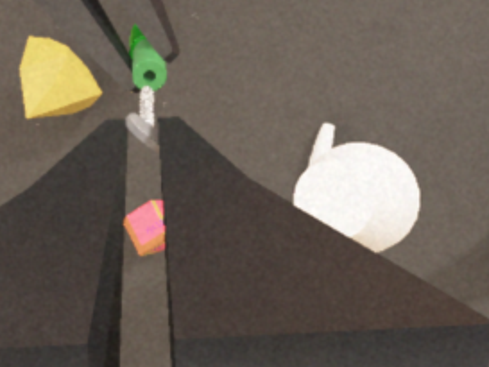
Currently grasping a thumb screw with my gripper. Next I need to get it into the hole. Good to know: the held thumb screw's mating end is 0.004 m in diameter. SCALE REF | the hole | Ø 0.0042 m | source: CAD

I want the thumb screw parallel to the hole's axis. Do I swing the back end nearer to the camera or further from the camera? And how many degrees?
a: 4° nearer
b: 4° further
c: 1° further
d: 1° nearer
b
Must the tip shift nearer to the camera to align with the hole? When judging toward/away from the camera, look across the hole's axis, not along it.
yes
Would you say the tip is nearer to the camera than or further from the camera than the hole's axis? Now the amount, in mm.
4.7 mm further
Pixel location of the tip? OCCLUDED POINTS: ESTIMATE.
x=146, y=92
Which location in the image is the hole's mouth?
x=149, y=76
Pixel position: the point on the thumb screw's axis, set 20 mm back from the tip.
x=147, y=111
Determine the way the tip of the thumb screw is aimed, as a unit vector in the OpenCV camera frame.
[-0.04, -0.35, 0.94]
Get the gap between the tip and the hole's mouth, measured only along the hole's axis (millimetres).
2.3
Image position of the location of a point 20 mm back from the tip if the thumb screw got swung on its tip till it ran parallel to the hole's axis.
x=147, y=116
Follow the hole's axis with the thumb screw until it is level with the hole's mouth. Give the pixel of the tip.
x=146, y=89
